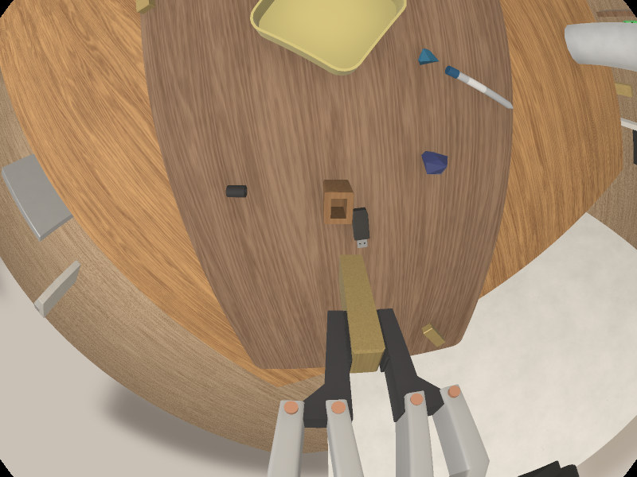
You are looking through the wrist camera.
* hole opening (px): (338, 208)
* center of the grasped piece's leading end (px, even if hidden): (349, 266)
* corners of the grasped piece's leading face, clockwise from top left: (341, 255), (359, 255), (357, 276), (340, 276)
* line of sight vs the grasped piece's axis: 37°
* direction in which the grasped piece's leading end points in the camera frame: [0.00, -0.49, 0.87]
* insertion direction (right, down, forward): [0.00, -0.49, 0.87]
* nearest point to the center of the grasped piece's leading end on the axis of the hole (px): (348, 260)
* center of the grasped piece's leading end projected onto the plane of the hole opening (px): (339, 213)

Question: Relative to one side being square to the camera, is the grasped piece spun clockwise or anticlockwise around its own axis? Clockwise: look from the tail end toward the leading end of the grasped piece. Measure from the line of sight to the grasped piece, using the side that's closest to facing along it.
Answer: clockwise

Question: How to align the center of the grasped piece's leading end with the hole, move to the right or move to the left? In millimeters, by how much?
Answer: 0.0 mm

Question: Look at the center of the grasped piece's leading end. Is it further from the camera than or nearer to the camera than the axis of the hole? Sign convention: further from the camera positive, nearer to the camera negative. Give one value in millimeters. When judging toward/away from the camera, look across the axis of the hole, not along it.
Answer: 4.4

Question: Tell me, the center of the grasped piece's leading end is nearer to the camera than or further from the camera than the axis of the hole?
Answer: further
